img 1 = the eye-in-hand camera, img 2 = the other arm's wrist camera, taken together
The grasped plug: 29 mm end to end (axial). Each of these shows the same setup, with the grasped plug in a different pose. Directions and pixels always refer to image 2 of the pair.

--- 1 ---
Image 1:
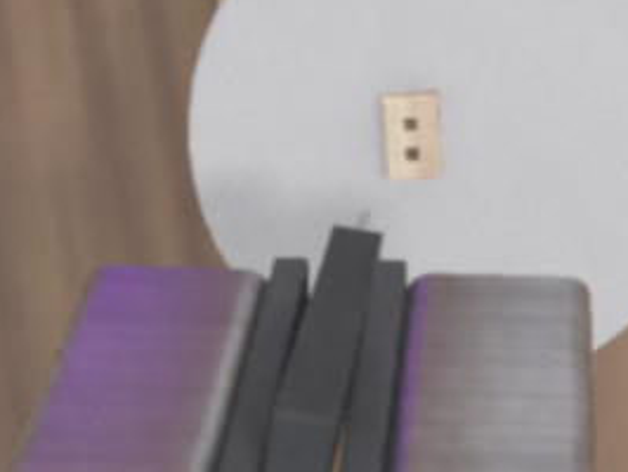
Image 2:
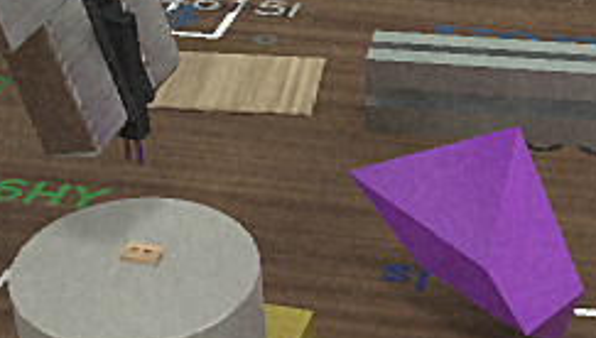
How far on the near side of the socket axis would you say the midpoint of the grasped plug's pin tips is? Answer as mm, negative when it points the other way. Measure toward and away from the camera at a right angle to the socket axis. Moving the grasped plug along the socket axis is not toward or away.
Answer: -2
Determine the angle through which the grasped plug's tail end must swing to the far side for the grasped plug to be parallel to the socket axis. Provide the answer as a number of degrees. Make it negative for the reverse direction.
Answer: 0

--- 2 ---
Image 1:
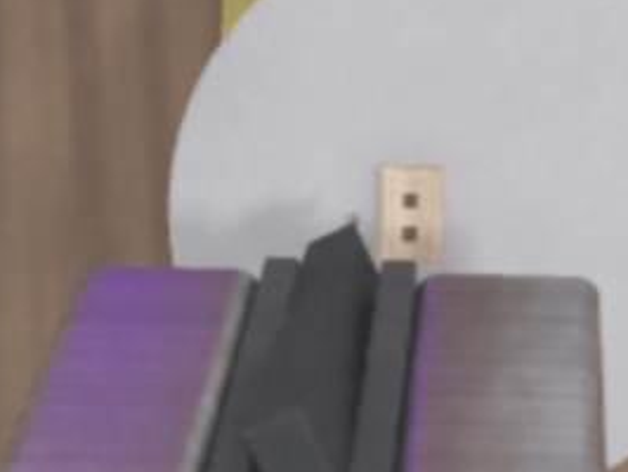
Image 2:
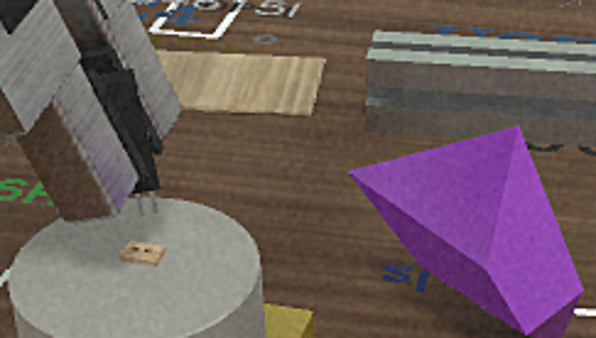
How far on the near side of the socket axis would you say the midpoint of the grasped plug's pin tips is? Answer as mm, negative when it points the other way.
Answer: -2
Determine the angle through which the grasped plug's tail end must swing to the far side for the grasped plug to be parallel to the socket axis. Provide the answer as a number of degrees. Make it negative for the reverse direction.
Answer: 1

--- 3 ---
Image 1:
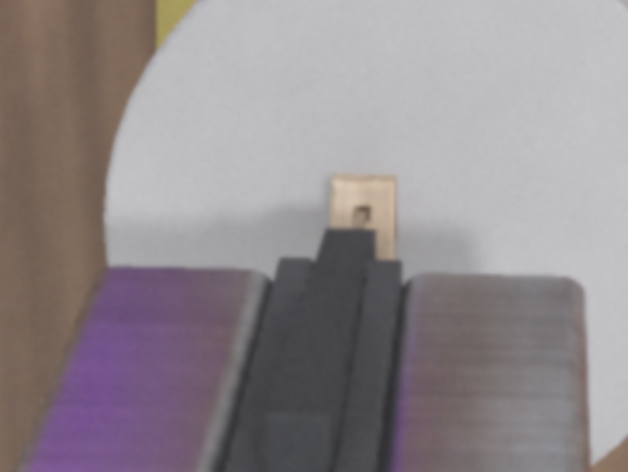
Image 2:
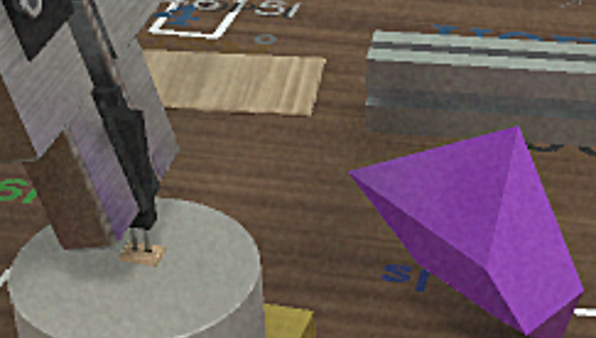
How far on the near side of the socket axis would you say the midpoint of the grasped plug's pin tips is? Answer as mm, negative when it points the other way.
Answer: 0
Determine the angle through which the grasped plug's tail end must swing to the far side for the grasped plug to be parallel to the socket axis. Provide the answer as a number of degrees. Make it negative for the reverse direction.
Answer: 0

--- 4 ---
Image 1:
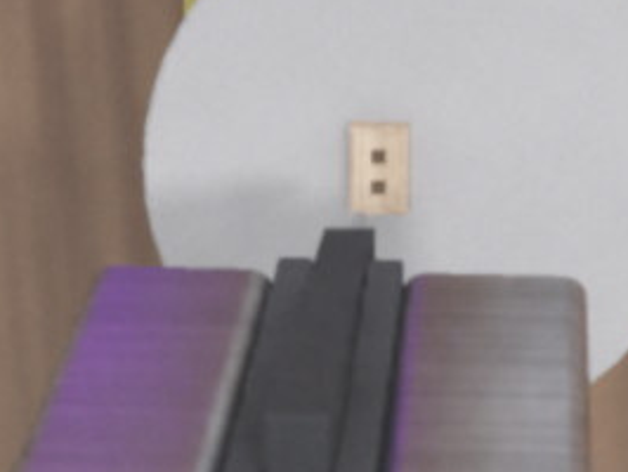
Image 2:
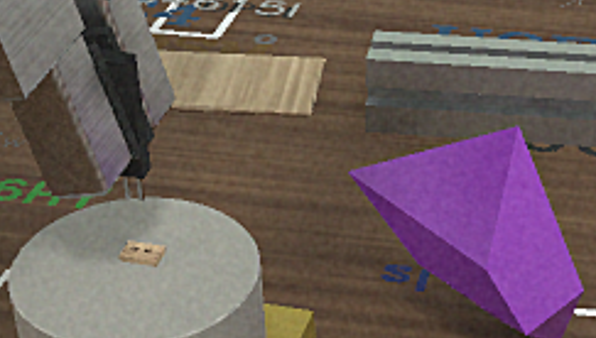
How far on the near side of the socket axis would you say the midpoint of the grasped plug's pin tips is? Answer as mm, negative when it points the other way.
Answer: 0
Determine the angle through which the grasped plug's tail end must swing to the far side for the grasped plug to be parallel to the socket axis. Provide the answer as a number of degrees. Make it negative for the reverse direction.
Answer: 0

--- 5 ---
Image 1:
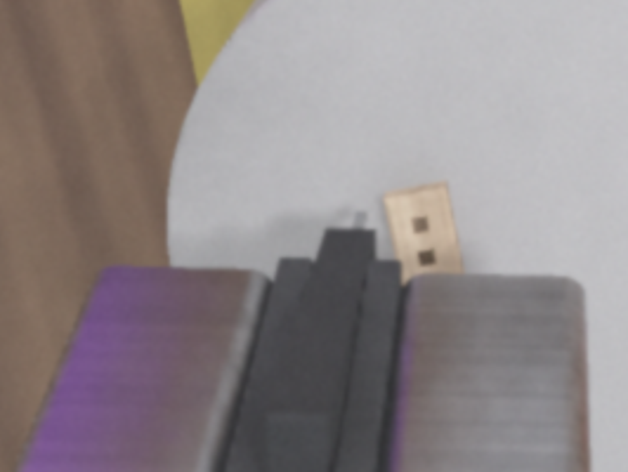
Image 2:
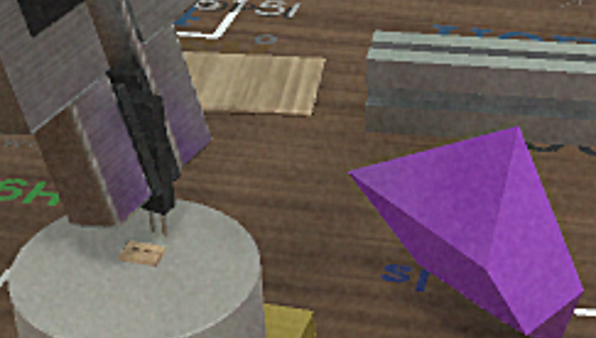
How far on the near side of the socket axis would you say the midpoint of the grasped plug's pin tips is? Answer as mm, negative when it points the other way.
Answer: -3
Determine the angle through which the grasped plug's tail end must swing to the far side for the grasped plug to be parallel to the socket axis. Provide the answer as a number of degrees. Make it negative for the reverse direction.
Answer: 0

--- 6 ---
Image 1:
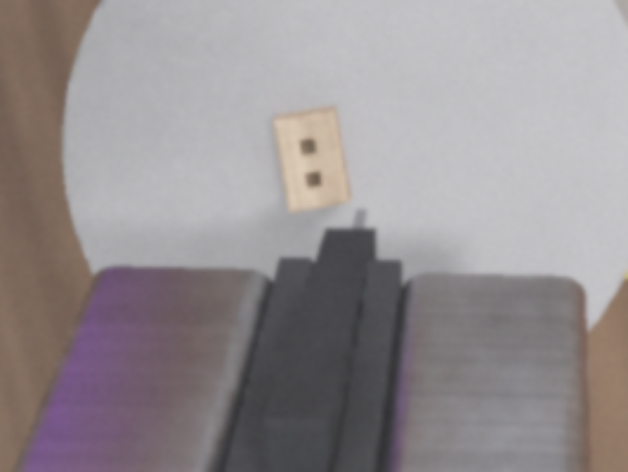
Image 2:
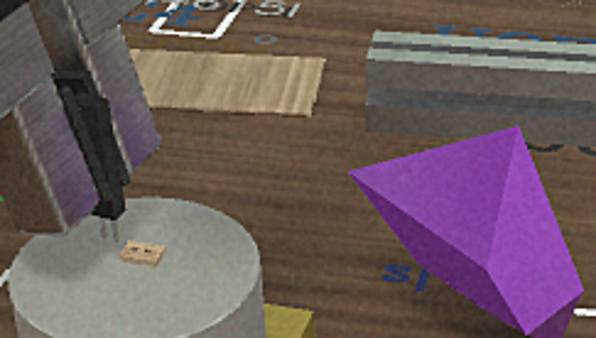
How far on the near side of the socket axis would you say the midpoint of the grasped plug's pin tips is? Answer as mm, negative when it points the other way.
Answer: 2
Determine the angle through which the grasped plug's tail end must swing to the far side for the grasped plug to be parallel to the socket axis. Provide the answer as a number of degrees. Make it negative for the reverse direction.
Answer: -1
